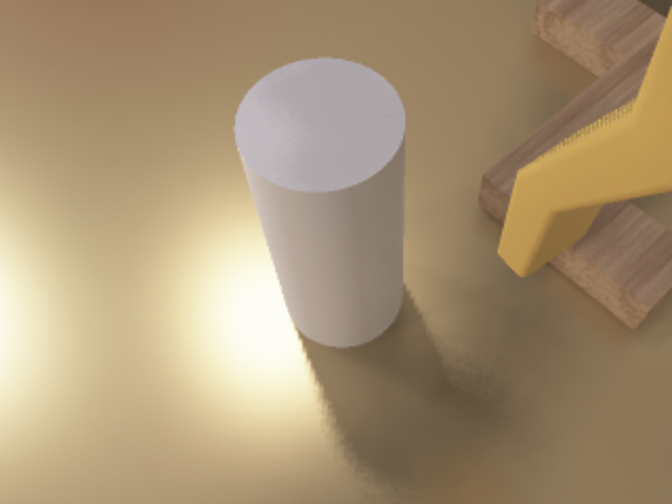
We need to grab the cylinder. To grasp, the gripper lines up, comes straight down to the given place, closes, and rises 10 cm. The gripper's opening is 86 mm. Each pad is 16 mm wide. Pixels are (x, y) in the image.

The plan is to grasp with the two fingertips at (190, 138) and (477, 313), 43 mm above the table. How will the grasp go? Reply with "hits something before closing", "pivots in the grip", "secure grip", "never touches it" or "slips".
secure grip
